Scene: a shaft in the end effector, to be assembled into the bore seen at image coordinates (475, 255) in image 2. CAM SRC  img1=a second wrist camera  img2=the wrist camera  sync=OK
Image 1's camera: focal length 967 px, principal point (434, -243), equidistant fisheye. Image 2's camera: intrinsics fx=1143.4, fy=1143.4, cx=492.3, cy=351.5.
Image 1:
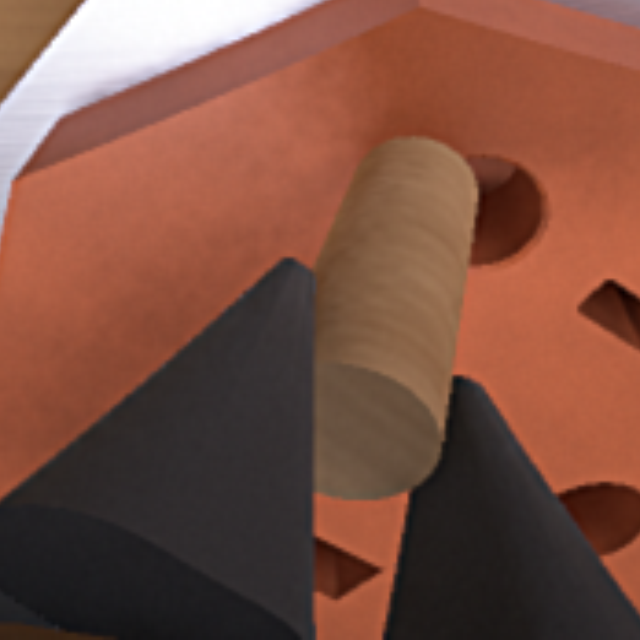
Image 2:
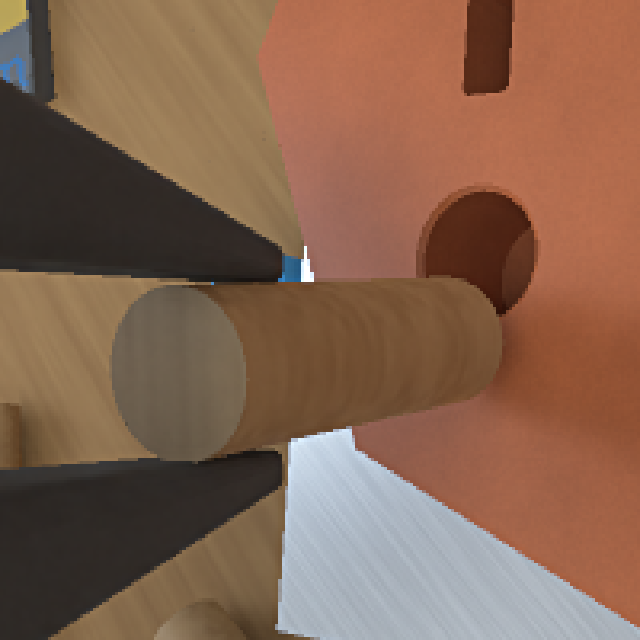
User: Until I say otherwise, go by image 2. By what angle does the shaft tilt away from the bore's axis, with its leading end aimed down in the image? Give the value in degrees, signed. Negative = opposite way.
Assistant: -8
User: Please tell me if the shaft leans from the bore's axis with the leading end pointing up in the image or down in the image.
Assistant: Up
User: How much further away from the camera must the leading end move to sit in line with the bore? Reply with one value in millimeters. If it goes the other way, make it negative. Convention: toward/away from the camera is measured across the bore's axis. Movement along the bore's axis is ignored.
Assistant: 3.4
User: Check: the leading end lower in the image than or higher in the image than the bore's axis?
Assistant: Lower
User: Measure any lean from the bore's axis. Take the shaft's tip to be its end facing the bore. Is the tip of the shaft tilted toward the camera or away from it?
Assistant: away
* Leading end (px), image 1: (414, 193)
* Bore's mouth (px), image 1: (480, 216)
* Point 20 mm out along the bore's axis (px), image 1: (493, 279)
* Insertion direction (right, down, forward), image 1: [-0.06, -0.05, 1.00]
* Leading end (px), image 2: (446, 340)
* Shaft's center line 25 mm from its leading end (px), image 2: (358, 351)
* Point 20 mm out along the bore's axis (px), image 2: (404, 235)
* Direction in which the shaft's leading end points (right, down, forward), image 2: [0.46, -0.07, 0.88]
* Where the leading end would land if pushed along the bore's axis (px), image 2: (472, 344)
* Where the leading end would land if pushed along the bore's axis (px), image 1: (412, 171)
